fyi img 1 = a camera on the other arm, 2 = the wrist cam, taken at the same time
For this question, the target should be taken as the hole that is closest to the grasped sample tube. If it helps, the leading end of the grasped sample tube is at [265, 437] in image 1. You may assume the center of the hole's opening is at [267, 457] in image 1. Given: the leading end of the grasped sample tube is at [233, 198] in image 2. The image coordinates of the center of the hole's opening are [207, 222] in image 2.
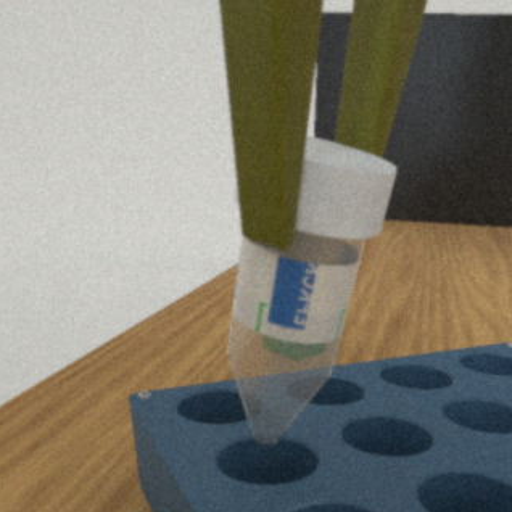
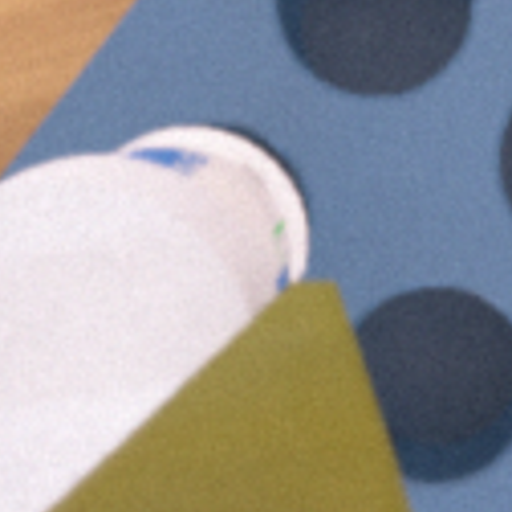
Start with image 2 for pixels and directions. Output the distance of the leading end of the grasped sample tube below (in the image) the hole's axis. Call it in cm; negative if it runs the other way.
-0.3
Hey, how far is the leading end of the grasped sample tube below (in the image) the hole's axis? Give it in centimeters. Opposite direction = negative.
-0.3
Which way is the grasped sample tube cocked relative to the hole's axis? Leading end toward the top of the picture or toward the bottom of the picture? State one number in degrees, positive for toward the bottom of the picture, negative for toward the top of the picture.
-12
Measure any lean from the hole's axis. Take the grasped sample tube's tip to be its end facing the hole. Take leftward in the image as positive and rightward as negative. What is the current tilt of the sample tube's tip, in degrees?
-2°
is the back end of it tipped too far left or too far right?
left
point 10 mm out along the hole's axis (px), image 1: [267, 425]
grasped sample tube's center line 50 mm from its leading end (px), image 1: [297, 268]
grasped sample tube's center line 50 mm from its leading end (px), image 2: [142, 291]
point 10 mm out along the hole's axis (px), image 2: [194, 223]
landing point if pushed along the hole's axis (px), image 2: [237, 199]
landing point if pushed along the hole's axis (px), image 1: [265, 448]
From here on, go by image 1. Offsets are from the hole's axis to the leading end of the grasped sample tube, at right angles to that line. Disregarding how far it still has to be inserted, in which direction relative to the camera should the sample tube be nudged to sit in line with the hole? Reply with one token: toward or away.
toward
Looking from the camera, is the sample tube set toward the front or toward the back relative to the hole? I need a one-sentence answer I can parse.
It is set toward the back.
